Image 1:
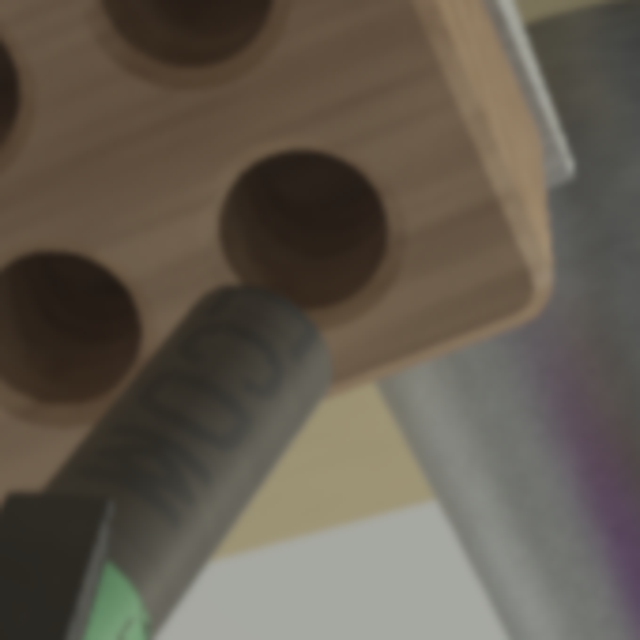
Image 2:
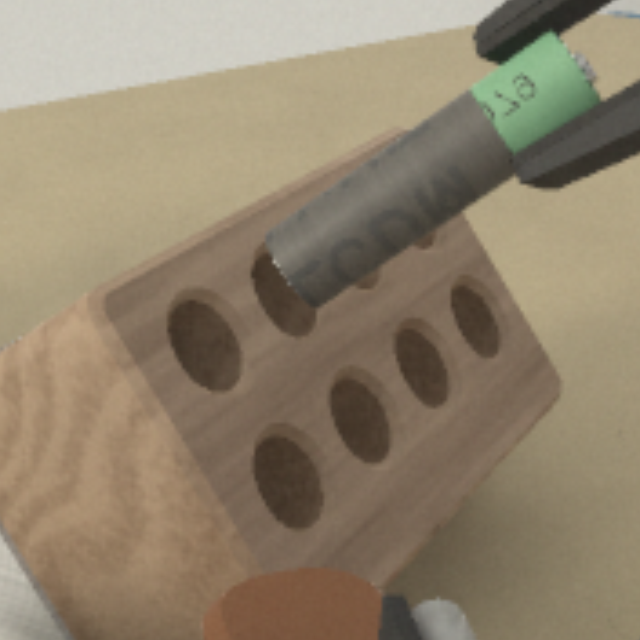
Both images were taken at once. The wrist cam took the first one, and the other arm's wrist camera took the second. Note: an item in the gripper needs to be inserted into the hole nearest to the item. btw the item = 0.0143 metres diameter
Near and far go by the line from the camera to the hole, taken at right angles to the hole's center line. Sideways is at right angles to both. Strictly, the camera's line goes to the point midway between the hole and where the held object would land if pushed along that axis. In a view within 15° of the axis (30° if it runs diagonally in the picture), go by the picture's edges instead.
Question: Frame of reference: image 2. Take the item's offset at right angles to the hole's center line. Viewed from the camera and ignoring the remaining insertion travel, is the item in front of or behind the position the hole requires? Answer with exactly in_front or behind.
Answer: behind

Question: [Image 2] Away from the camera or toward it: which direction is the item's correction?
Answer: Toward the camera.

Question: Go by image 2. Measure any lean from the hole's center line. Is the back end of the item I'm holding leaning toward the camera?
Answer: No.

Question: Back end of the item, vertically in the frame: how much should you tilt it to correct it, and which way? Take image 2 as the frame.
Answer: 4°, down

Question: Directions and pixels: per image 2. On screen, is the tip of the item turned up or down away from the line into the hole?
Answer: down

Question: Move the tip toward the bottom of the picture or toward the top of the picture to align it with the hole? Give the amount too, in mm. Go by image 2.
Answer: down, 3.5 mm

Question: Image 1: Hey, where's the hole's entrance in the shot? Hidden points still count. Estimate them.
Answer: (302, 236)

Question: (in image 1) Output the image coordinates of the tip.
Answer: (260, 349)

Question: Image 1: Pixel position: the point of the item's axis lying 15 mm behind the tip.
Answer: (187, 445)

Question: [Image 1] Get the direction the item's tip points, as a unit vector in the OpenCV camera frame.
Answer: [0.35, -0.54, 0.76]

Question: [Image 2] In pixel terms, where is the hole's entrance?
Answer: (213, 342)

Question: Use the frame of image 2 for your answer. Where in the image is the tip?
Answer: (290, 271)

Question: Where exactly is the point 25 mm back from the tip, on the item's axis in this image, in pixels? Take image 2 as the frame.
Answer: (428, 176)

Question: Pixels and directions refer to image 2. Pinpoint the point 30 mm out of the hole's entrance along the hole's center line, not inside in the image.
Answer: (353, 262)

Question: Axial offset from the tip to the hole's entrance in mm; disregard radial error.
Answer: 16.8 mm

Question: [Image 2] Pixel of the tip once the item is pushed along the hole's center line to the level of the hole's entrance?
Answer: (216, 315)

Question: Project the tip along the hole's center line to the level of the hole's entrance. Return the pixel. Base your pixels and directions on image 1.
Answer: (275, 283)
